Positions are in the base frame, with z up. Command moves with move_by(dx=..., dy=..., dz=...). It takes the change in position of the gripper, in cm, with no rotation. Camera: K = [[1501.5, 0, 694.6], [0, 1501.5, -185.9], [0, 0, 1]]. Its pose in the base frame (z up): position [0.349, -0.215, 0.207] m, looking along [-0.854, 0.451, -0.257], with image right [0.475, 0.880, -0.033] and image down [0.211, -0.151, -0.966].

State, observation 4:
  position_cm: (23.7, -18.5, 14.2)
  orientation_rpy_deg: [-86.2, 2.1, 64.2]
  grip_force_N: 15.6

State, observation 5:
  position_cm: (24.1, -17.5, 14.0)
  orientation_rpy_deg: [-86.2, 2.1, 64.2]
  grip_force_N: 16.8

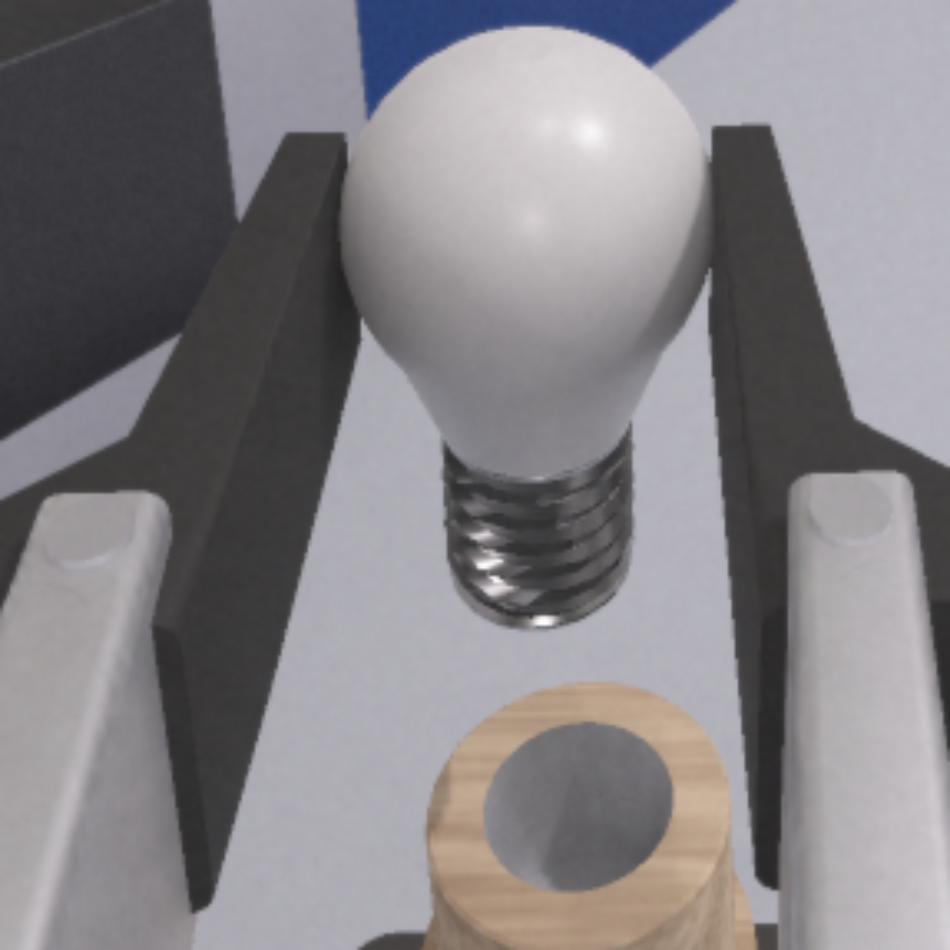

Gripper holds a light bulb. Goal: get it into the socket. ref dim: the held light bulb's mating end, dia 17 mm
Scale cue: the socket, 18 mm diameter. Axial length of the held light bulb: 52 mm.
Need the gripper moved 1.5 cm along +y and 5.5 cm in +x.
move_by(dx=5.5, dy=1.5, dz=0.0)
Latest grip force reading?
16.8 N
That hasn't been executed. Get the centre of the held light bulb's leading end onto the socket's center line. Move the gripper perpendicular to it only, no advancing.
move_by(dx=0.2, dy=0.1, dz=0.0)
